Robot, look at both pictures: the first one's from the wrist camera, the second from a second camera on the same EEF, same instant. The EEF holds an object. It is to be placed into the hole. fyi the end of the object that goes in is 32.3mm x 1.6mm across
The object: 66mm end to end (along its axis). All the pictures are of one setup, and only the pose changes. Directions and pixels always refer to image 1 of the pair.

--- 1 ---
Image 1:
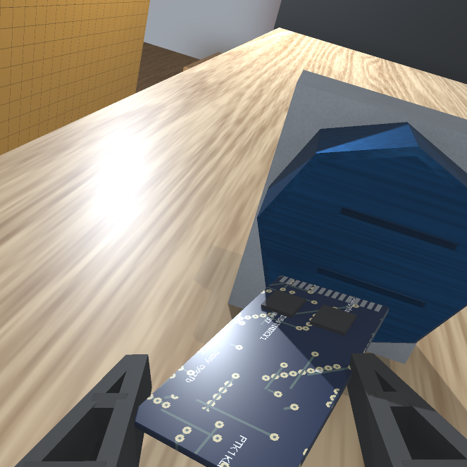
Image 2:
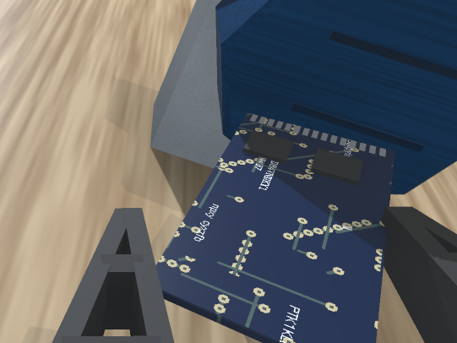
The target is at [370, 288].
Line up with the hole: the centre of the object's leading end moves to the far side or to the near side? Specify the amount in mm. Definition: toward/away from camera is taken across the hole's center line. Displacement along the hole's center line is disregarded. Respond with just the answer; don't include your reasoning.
3 mm to the far side
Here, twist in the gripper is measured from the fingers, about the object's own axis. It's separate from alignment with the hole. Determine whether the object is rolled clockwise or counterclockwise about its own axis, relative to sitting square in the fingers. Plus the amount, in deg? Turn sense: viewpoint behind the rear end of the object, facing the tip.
2 degrees clockwise
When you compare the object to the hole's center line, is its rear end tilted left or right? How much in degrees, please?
19 degrees left
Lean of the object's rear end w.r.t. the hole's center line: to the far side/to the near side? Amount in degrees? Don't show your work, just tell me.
6 degrees to the near side
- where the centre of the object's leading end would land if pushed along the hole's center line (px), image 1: [332, 278]

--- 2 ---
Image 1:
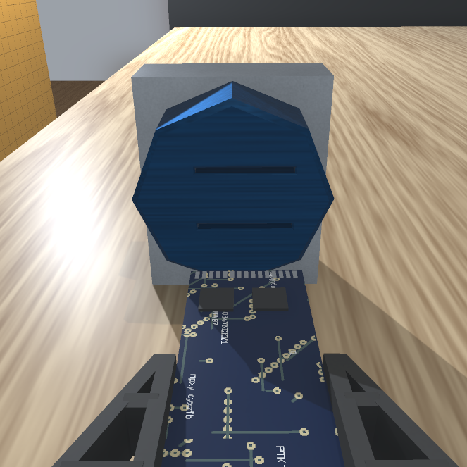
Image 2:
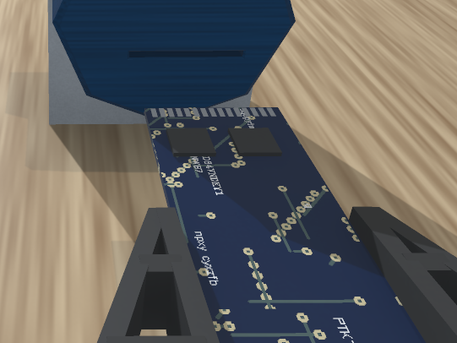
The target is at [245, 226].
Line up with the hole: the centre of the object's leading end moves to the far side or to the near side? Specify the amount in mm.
0 mm
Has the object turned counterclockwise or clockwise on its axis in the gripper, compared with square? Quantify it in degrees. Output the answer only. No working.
0 degrees
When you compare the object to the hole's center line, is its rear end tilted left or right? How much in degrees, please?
0 degrees
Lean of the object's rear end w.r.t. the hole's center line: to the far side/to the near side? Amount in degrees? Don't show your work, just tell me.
0 degrees
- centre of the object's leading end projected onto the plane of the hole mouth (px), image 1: [245, 226]

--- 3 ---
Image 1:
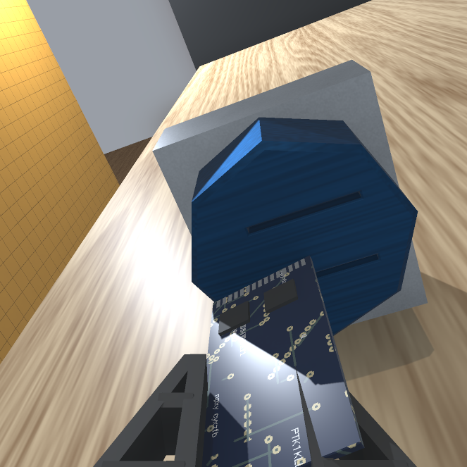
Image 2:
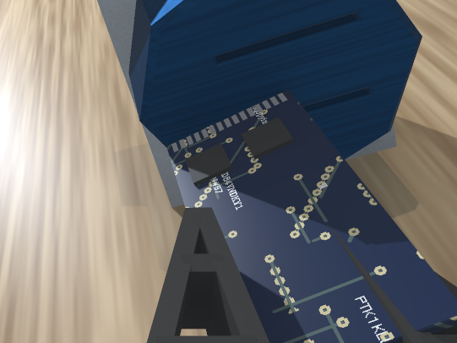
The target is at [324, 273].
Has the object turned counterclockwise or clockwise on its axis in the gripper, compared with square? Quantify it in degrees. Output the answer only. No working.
30 degrees counterclockwise
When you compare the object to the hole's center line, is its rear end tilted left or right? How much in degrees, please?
0 degrees
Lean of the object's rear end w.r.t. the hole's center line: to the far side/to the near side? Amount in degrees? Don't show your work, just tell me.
3 degrees to the near side
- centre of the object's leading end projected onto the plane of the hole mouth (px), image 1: [261, 279]

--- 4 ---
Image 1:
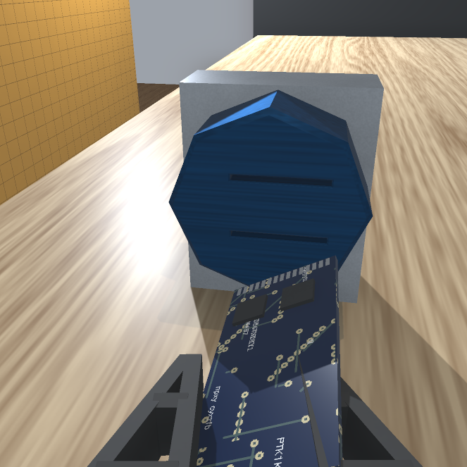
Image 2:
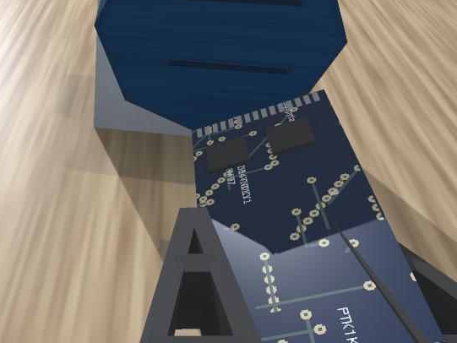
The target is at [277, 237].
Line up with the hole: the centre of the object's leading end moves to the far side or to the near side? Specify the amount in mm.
2 mm to the far side
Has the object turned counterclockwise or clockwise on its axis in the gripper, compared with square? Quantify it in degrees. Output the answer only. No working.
27 degrees counterclockwise
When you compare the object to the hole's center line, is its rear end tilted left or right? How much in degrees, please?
0 degrees
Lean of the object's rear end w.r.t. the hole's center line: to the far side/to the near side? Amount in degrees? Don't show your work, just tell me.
0 degrees
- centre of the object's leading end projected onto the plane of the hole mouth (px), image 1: [290, 235]
